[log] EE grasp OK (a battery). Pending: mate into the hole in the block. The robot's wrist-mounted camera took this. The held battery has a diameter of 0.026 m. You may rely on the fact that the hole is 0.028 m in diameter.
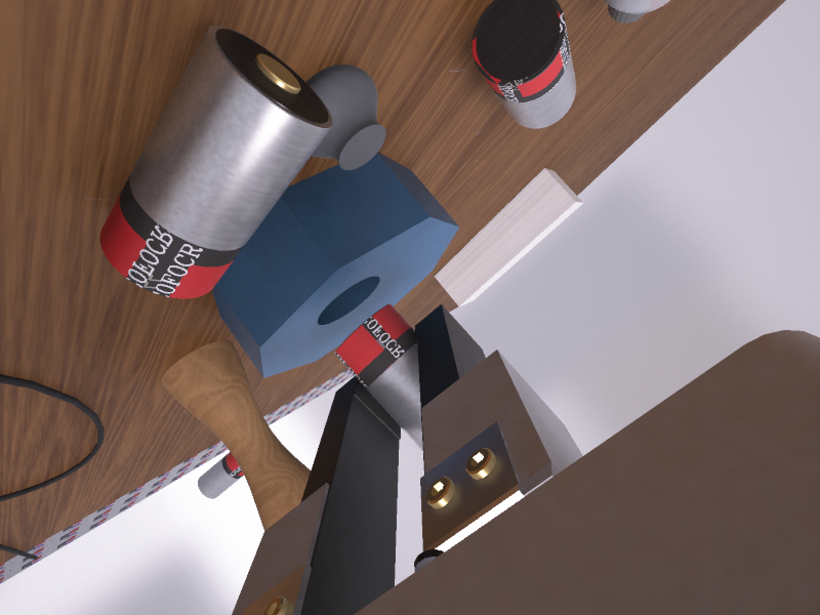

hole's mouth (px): [349, 301]
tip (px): [362, 328]
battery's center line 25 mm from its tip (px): [410, 381]
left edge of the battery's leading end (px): [334, 353]
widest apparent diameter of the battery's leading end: 74 px
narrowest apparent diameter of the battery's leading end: 8 px
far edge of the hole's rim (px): [354, 308]
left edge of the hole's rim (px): [318, 324]
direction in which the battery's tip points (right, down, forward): [-0.67, -0.74, 0.06]
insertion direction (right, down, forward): [-0.61, -0.77, 0.17]
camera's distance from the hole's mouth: 17.2 cm
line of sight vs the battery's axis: 84°
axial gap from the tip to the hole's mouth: 12.1 mm
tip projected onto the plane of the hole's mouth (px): [342, 301]
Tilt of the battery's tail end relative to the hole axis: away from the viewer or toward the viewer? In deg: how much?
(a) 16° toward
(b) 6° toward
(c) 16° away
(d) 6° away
d
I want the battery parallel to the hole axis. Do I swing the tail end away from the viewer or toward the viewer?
toward
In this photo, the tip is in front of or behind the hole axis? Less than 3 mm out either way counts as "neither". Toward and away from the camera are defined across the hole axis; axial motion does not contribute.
in front
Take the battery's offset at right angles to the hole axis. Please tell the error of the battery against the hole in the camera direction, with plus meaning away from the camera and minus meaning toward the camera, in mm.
-5.0 mm
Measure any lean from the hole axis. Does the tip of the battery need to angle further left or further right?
Further right
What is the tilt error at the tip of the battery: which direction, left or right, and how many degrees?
Left, 5°
